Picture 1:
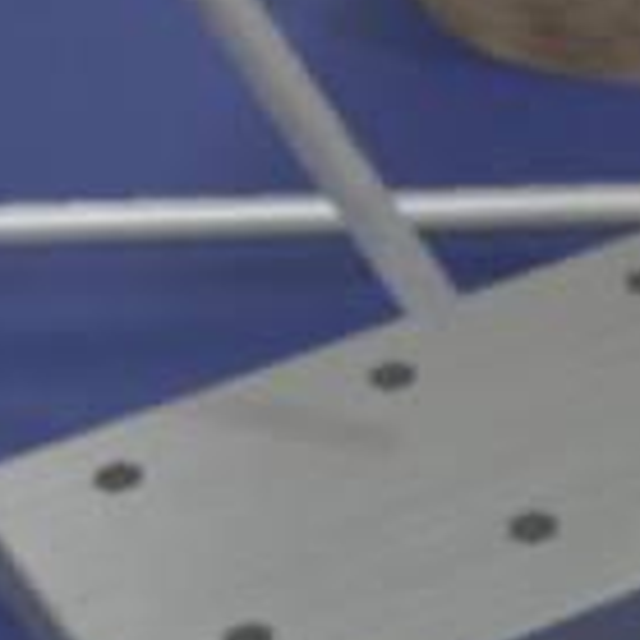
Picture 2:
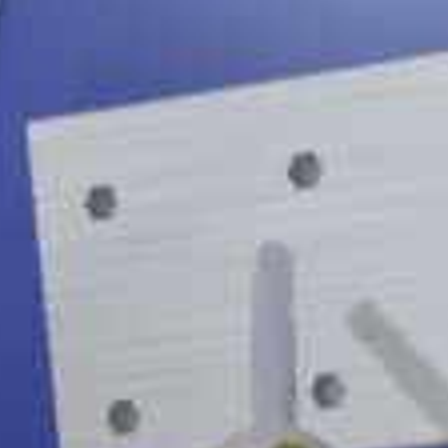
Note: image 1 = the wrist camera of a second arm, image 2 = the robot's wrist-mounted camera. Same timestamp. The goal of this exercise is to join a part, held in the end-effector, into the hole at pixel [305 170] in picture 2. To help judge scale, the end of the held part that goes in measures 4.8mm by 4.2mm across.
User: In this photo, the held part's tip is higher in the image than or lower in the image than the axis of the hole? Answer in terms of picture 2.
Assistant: lower
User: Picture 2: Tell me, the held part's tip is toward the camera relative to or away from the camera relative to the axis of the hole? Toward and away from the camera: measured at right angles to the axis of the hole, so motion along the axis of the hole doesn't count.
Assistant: toward
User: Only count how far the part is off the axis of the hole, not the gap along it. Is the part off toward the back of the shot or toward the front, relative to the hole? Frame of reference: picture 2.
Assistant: Toward the front
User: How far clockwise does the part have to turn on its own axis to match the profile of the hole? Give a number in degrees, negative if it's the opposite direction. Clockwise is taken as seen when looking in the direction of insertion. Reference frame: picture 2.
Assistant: -1.9
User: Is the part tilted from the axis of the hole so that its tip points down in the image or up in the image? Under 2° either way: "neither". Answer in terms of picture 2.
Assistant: up
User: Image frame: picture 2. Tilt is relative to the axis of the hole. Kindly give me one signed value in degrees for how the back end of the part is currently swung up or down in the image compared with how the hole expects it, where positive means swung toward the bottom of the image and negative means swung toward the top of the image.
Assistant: +13.3°
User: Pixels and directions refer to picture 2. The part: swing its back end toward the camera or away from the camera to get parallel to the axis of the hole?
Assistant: away
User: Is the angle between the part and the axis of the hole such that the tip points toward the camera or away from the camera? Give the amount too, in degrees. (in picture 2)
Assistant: away, 26.7°
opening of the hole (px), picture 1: (532, 527)
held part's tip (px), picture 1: (445, 324)
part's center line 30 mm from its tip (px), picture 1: (251, 41)
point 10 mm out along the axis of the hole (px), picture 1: (522, 439)
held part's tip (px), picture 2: (273, 257)
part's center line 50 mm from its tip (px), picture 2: (273, 384)
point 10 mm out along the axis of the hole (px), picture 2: (275, 161)
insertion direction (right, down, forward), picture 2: [0.30, -0.03, 0.95]
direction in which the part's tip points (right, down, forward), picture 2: [-0.08, -0.37, 0.93]
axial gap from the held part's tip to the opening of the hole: 15 mm
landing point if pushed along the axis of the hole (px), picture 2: (319, 268)
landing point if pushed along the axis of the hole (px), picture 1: (463, 460)
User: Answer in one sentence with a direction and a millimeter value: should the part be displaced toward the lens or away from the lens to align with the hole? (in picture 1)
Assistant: It should be displaced 11 mm toward the lens.
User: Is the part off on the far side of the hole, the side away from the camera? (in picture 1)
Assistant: Yes
